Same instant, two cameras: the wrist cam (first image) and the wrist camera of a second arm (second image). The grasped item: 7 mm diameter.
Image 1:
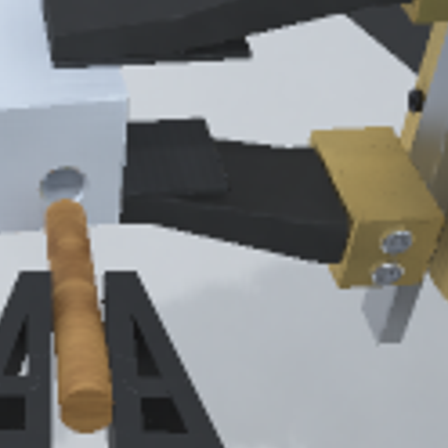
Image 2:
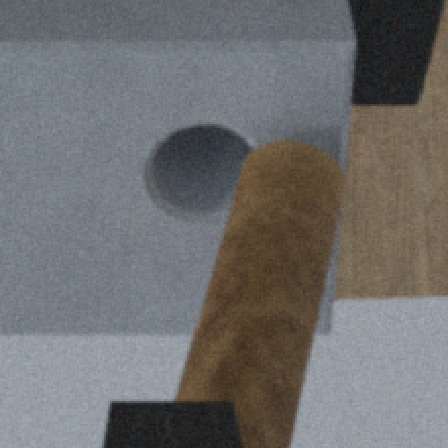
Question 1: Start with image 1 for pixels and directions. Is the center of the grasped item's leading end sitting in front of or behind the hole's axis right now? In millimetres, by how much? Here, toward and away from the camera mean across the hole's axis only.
5.8 mm behind

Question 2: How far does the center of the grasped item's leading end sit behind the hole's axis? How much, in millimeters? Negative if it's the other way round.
+5.8

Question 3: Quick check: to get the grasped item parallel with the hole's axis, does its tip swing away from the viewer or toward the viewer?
toward

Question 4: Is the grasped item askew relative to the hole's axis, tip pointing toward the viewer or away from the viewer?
away

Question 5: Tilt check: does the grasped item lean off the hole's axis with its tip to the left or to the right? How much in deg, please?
3° right
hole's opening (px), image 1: x=63, y=187
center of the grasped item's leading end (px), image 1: x=65, y=217
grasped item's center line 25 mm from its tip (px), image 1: x=73, y=291
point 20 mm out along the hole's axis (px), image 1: x=83, y=266
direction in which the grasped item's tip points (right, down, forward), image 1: [0.01, -0.50, 0.87]
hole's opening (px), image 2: x=205, y=174
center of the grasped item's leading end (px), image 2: x=293, y=180
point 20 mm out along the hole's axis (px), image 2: x=215, y=380
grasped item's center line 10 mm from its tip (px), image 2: x=266, y=285
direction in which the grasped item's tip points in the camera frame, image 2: [0.23, -0.63, 0.74]
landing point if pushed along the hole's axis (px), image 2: x=292, y=171
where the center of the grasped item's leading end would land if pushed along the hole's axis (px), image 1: x=64, y=213
